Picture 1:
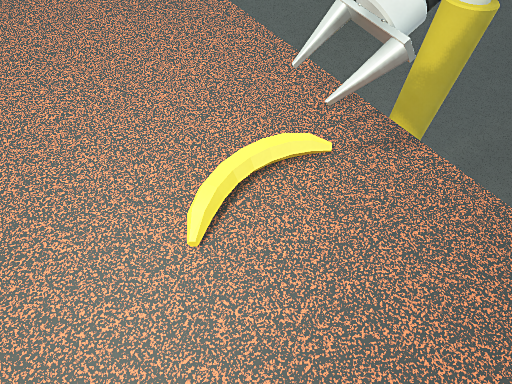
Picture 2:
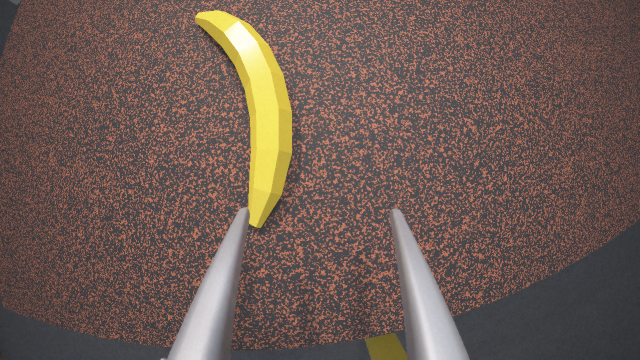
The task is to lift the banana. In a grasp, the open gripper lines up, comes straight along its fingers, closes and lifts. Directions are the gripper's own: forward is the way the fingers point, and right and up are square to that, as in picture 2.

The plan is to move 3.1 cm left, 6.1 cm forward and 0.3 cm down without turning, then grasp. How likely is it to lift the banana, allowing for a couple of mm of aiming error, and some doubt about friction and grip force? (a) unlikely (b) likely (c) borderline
c
